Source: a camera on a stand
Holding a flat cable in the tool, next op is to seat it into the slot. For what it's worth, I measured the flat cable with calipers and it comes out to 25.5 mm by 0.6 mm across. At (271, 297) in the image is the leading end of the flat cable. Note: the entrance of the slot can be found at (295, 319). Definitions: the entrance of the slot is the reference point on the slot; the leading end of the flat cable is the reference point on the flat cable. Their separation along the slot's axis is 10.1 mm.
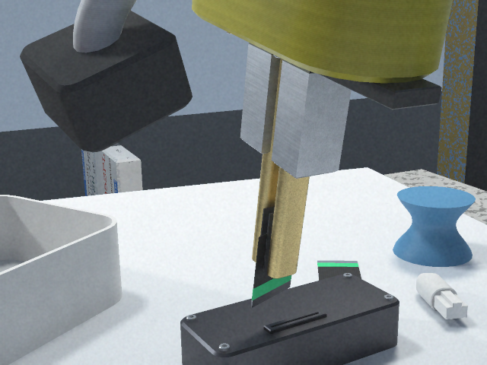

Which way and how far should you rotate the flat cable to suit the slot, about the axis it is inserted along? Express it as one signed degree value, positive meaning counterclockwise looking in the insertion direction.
-16°
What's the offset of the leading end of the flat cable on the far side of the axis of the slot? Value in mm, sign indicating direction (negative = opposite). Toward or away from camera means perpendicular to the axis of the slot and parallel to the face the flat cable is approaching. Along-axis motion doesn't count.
+1.4
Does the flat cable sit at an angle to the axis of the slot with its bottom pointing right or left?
Left
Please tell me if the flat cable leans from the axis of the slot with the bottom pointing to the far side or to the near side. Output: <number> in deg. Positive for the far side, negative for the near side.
+9
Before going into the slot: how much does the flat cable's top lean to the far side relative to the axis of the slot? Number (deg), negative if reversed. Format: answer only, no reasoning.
-9
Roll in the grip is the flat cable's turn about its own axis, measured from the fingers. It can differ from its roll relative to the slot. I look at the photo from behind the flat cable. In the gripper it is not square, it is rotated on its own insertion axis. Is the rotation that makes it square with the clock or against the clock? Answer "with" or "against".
with
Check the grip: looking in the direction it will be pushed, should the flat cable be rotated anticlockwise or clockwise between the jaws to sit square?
It should be rotated clockwise between the jaws.
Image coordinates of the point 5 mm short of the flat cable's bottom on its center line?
(272, 287)
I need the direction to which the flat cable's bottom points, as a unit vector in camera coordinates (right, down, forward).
[-0.08, 0.90, 0.43]
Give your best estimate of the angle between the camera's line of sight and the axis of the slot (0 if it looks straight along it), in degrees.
63
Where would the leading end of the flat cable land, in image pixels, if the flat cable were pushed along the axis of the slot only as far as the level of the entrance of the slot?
(271, 317)
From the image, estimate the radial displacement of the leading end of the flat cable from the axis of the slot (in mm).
11.2
